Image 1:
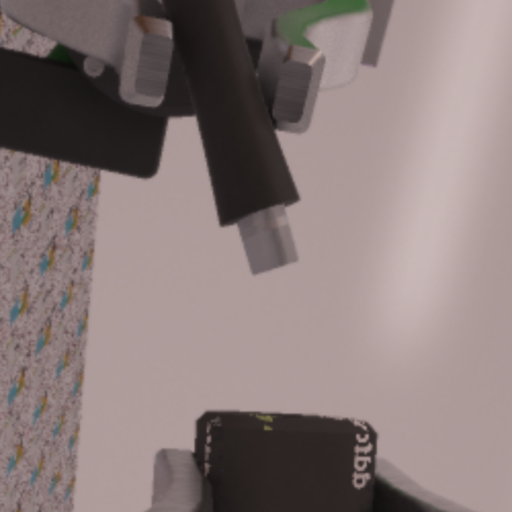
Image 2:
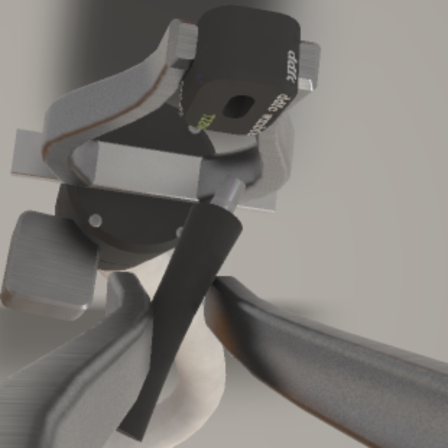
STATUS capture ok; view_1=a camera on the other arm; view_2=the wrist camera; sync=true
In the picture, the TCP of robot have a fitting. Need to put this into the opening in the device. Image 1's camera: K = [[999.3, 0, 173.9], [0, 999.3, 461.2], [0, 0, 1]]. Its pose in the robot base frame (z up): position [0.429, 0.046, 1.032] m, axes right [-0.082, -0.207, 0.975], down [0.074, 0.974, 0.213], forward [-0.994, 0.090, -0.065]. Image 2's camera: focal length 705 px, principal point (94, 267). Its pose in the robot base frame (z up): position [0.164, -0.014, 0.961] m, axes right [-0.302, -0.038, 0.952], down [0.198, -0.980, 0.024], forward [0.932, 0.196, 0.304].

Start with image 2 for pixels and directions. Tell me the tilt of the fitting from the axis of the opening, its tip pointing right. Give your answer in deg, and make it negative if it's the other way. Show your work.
Tip at (232, 187)
30 mm back along its center line: (169, 316)
If it were straight, that would be at (222, 332)
The difference has a component of 53.8 px left
At about 5.22 px/mm, that's 53.8 / 5.22 = 10.3 mm
Its back end leans asin(10.3 / 30) = 20° that way, so its tip points right
Answer: 20

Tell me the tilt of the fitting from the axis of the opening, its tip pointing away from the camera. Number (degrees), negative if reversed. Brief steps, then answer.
If it were straight, the fitting would be seen about 69° from end-on
It's seen about 66° from end-on
Its back end leans 69 - 66 = 3° towards the camera, so its tip points away from the camera
Answer: 3

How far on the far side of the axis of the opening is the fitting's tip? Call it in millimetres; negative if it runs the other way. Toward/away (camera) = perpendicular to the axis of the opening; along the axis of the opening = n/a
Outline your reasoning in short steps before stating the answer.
Image 2: tip at (232, 187), opening at (238, 107)
Image 1: tip at (275, 268), opening at (283, 415)
Let g be the gap along the axis, d the offset away from image 2's camera, and s the offset to the right in image 2
s ≈ -0.1 mm
In image 2 it looks 15.9 mm out along the axis: 0.89 g + 0.46 d = 15.9
In image 1 it looks 20.5 mm out along the axis: 1.0 g - 0.02 d + 0.01 s = 20.5
Solving: g = 20.4 mm, d = -4.9 mm
Answer: -4.9

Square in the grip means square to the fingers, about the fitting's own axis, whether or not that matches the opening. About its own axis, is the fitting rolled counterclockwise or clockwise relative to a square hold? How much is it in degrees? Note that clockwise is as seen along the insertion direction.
Counterclockwise, 8 degrees

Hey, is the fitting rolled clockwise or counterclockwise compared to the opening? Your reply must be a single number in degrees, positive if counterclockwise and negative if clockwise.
8

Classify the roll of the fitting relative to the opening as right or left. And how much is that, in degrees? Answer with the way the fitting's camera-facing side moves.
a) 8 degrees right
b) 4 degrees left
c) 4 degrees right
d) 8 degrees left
d
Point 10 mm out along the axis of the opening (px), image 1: (287, 342)
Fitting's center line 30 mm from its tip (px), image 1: (213, 53)
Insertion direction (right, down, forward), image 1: [-0.05, 1.00, 0.08]
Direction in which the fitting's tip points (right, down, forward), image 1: [0.30, 0.94, 0.14]
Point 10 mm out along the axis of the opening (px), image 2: (235, 149)
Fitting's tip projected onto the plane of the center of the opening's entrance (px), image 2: (238, 96)
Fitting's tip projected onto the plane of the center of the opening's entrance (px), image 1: (267, 413)

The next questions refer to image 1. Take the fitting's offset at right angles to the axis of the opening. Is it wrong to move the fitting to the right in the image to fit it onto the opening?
No
